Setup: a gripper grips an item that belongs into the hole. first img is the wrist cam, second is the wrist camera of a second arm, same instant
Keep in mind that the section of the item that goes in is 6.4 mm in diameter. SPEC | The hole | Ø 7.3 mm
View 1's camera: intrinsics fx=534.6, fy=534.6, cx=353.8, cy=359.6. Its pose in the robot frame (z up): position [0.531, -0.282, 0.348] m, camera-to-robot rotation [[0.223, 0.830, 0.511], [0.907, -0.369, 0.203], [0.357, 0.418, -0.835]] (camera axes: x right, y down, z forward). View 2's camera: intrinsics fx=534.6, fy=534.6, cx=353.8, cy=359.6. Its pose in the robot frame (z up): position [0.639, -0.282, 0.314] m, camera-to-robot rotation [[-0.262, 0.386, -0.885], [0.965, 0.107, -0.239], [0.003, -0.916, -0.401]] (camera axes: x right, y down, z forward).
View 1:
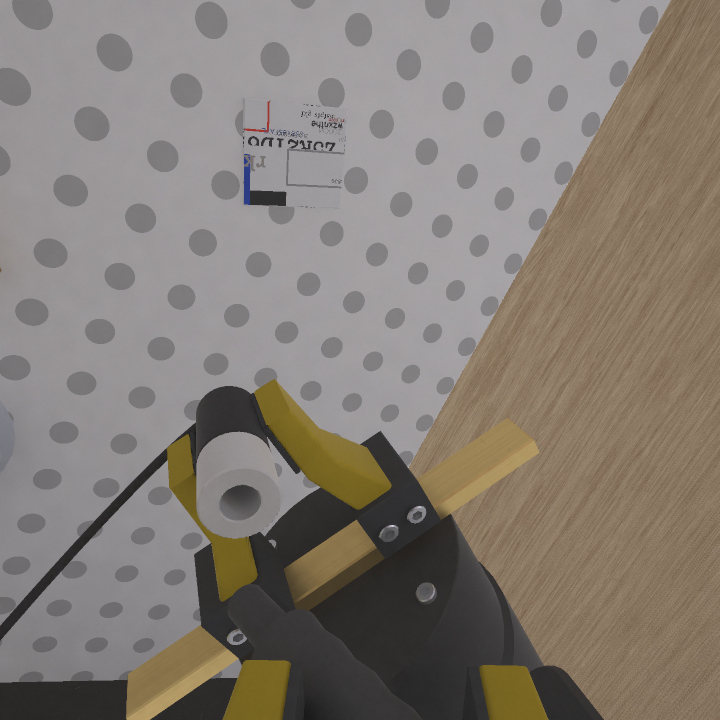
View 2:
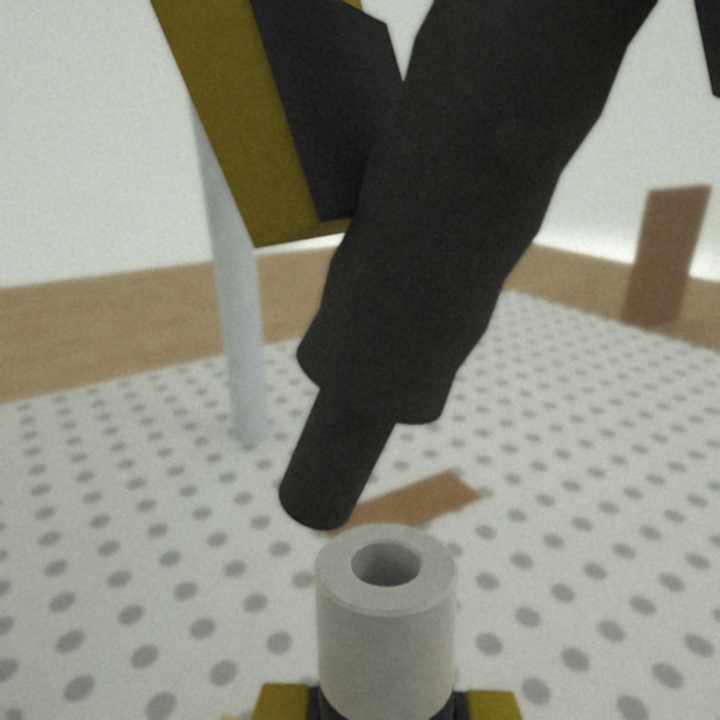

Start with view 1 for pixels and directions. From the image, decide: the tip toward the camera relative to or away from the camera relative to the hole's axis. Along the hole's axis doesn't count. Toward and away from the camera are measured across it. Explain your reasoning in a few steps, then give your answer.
View 1: tip at (244, 601), hole at (240, 504)
View 2: tip at (313, 503), hole at (385, 561)
Let g be the gap along the axis, d the offset away from view 1's camera, and s the offset to the right in view 1
s ≈ -1.4 mm
In view 1 it looks 15.5 mm out along the axis: 0.56 g + 0.83 d + 0.01 s = 15.5
In view 2 it looks 4.4 mm out along the axis: 0.81 g - 0.53 d - 0.26 s = 4.4
Solving: g = 11.9 mm, d = 10.6 mm
Final answer: away

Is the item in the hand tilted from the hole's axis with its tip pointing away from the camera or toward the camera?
away

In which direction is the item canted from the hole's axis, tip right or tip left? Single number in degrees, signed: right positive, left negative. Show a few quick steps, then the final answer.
Tip at (244, 601)
20 mm back along its center line: (315, 679)
If it were straight, that would be at (257, 714)
The difference has a component of 63.0 px right
At about 7.75 px/mm, that's 63.0 / 7.75 = 8.1 mm
Its tail end leans asin(8.1 / 20) = 24° that way, so its tip points left
Final answer: -24

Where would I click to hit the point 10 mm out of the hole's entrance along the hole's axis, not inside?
(245, 539)

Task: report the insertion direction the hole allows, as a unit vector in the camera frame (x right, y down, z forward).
[-0.27, -0.33, 0.91]

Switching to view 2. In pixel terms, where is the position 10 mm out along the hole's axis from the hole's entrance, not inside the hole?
(385, 474)

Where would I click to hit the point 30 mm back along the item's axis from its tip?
(478, 139)

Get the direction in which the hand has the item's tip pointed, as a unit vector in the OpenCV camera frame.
[-0.37, 0.85, 0.39]

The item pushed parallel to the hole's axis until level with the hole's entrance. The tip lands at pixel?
(318, 623)

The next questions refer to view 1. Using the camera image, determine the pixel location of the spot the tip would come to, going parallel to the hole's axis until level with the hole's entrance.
(239, 554)

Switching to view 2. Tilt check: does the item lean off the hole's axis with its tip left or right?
left

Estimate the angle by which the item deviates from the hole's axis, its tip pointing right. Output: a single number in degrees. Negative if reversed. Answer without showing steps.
-22
